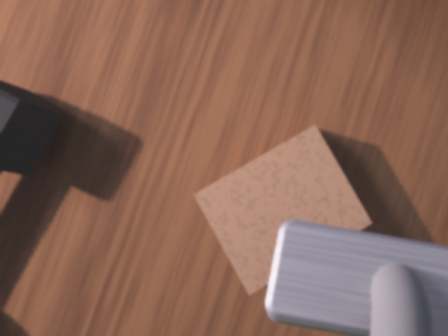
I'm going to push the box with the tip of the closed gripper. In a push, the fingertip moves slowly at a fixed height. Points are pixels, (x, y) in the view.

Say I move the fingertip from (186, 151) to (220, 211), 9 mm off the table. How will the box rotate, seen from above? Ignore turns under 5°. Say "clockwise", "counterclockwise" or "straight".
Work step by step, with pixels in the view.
In the view, it goes mostly down.
The center of mass is at (283, 206).
The push's line passes left of the center of mass.
Pushing down, left of the center of mass, turns it counterclockwise.
Answer: counterclockwise
